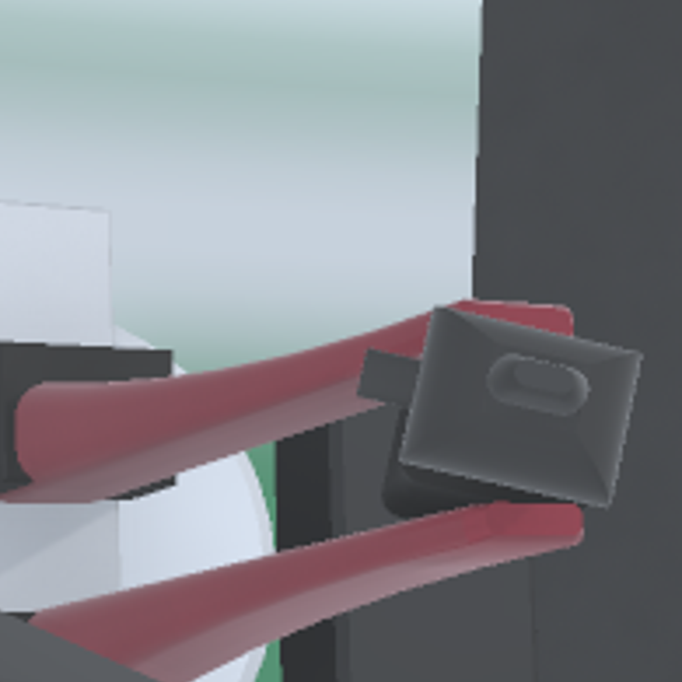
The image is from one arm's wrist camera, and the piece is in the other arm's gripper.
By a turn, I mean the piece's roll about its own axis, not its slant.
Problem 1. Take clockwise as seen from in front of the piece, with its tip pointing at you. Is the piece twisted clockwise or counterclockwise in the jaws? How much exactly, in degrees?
14° clockwise

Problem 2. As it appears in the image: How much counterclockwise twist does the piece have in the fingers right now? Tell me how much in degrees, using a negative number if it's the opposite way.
-14
